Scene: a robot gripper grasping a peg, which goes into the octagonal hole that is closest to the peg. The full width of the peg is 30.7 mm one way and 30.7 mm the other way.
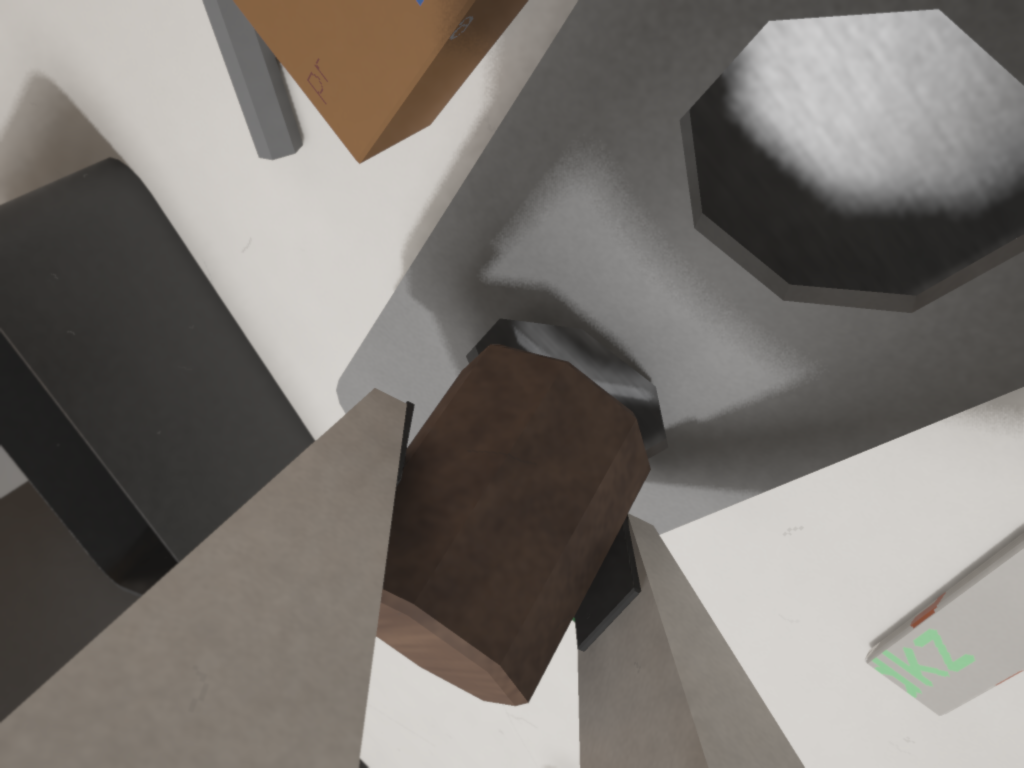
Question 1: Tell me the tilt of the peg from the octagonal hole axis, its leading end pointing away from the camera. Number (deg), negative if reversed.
-7
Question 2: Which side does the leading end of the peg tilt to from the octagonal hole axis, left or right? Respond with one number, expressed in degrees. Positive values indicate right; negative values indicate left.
2
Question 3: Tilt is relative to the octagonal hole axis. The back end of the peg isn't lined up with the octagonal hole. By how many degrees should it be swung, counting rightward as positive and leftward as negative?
+2°
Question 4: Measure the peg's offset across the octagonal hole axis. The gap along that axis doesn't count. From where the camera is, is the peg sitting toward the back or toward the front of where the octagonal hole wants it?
front
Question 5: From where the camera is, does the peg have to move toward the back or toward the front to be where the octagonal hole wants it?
back
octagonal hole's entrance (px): (564, 400)
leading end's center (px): (557, 412)
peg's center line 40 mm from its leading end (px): (416, 641)
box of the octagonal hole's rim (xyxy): [469, 319, 666, 470]
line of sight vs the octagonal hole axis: 55°
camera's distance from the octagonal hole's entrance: 12.9 cm
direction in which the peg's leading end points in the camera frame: [0.49, -0.74, 0.45]
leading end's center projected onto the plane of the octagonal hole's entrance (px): (566, 397)
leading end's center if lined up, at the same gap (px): (555, 416)
